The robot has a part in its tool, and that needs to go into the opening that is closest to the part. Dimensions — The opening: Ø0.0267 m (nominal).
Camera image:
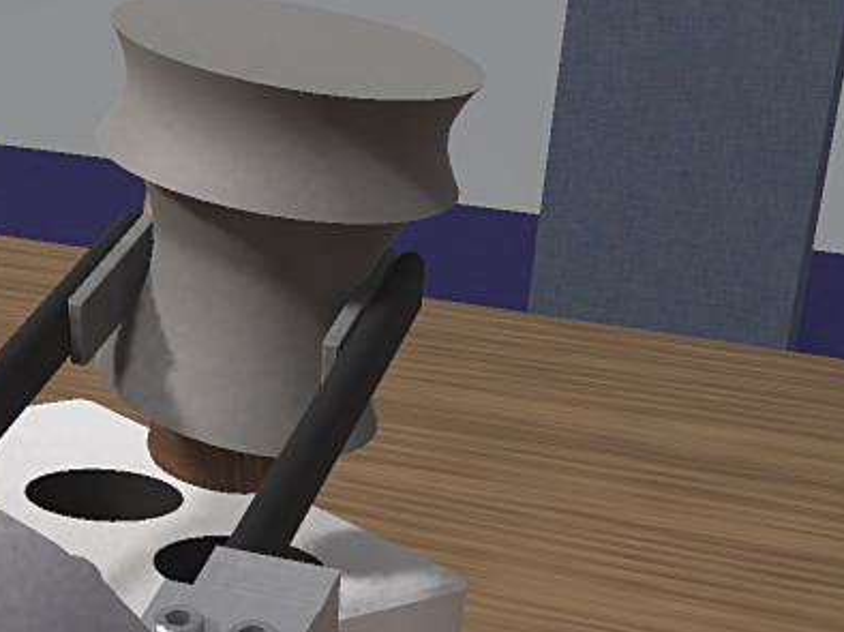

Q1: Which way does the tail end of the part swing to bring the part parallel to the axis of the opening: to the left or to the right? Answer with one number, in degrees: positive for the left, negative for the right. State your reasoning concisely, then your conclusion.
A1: Tip at (221, 460)
50 mm back along its center line: (280, 140)
If it were straight, that would be at (248, 127)
The difference has a component of 33.0 px to the right
At about 7.1 px/mm, that's 33.0 / 7.1 = 4.6 mm
Its tail end leans asin(4.6 / 50) = 5° that way, so its tip points to the left
Answer: 5
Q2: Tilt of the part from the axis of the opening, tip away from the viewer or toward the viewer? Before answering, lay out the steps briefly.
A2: If it were straight, the part would be seen about 72° from end-on
It's seen about 65° from end-on
Its tail end leans 72 - 65 = 7° toward the viewer, so its tip points away from the viewer
Answer: Away
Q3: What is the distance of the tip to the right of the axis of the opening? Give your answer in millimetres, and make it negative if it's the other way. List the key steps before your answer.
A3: Tip at (221, 460), opening at (240, 566)
Gap along the axis ≈ 15.7 mm
Pushed straight in, it lands at (214, 557)
Its miss has a component of 26.5 px to the left
Scale that way ≈ 6.54 px/mm
Offset = 26.5 / 6.54 = 4.1 mm
Answer: -4.1
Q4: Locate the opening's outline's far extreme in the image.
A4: (241, 536)
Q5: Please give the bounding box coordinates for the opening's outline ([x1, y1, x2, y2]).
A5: [152, 535, 327, 599]
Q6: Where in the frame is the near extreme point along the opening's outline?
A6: (237, 599)
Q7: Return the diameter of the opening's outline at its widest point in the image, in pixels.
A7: 175 px
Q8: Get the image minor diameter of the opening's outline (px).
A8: 63 px
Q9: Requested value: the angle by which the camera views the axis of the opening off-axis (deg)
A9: 69°
